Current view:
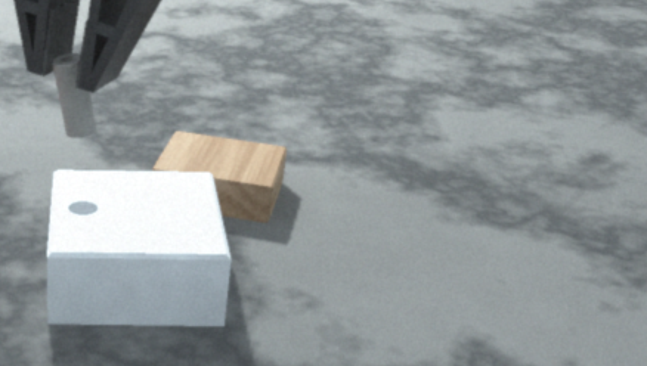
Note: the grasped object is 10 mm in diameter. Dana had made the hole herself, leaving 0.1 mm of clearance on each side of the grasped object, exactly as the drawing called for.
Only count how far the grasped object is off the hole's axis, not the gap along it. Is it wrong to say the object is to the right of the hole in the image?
Yes

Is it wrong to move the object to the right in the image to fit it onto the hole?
No

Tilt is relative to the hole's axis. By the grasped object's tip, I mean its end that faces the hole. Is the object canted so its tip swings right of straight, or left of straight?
Right

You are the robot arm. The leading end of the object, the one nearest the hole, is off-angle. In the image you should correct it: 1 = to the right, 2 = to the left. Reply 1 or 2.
2

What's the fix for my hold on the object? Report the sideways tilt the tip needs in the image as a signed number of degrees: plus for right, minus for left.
-10°
